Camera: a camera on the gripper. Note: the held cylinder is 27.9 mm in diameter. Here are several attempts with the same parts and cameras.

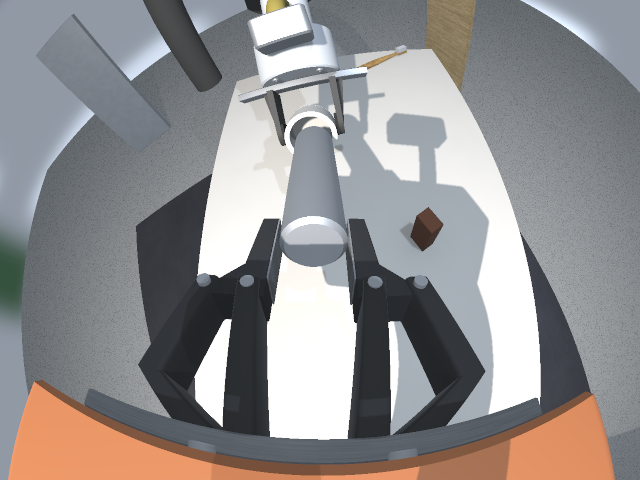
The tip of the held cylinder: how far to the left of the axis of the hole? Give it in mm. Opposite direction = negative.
-2.8
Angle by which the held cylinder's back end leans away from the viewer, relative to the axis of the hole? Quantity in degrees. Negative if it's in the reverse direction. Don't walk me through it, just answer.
2
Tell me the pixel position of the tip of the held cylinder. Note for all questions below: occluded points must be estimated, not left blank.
(314, 142)

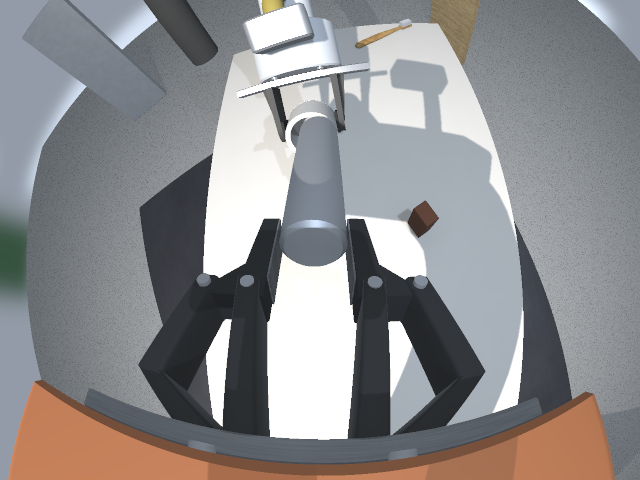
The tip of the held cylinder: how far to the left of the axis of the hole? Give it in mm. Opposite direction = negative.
-5.1
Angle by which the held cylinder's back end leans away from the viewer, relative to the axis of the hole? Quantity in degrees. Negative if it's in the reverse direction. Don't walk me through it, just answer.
-2
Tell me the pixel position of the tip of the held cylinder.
(318, 132)

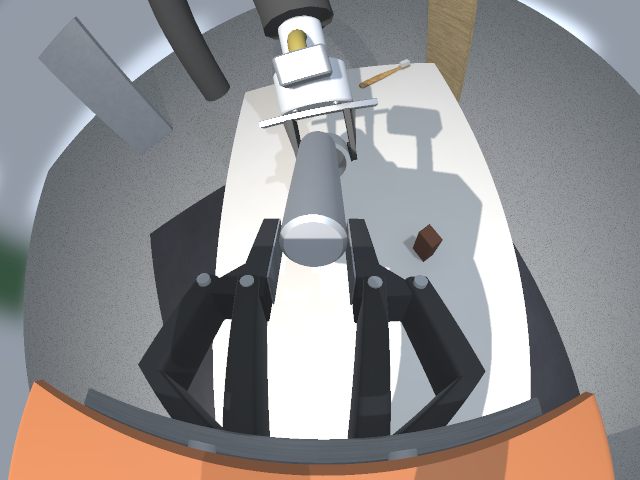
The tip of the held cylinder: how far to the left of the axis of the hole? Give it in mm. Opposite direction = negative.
7.8
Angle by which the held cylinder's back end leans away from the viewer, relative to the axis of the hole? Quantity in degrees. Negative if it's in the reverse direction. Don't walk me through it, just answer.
0
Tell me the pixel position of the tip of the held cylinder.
(317, 147)

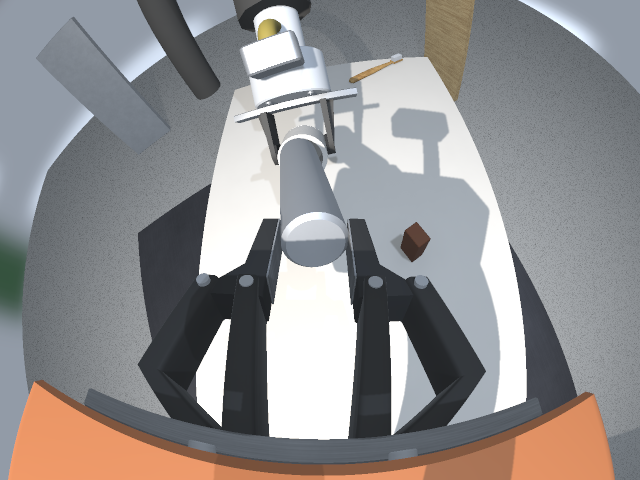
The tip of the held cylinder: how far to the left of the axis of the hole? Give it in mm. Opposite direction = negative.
4.0
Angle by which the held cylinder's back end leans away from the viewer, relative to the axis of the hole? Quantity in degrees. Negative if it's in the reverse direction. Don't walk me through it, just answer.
-5
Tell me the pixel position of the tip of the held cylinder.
(298, 154)

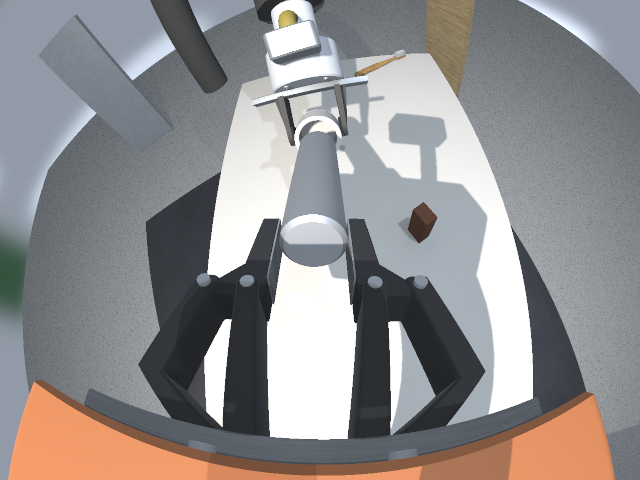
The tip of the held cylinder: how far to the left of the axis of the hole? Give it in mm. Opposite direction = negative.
0.0
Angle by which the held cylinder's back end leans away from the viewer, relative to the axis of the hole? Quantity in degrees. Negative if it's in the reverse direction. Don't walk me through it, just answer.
0
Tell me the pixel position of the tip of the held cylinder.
(317, 147)

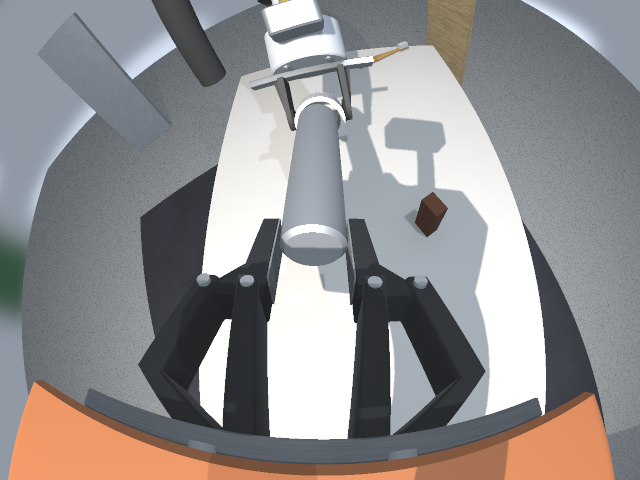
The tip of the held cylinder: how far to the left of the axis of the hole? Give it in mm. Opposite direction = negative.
1.7
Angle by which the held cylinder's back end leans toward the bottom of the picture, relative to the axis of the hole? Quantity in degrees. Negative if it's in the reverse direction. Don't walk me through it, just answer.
13
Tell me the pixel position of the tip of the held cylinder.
(317, 120)

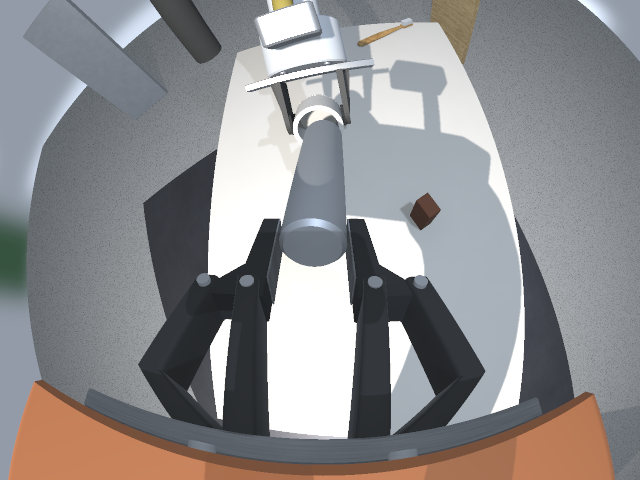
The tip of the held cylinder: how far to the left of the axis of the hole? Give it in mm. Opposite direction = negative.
-3.9
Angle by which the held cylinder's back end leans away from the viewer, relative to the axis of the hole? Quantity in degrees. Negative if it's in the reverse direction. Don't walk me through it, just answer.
-4
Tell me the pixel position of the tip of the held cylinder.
(323, 136)

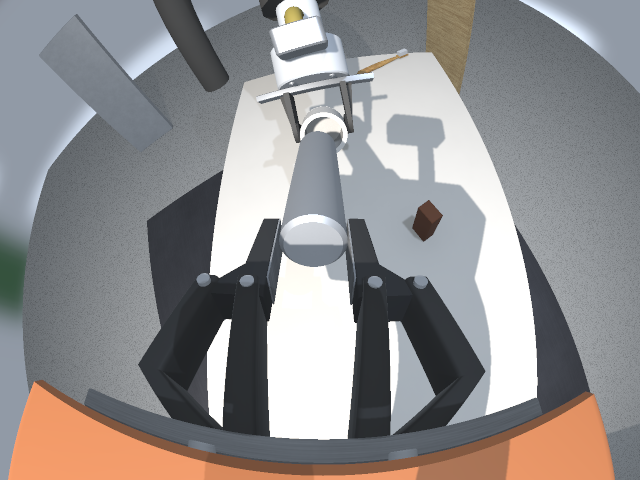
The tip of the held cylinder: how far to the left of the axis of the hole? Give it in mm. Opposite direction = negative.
4.8
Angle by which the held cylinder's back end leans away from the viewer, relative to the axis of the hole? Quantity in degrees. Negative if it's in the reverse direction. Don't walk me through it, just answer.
0
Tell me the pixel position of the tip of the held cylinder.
(317, 147)
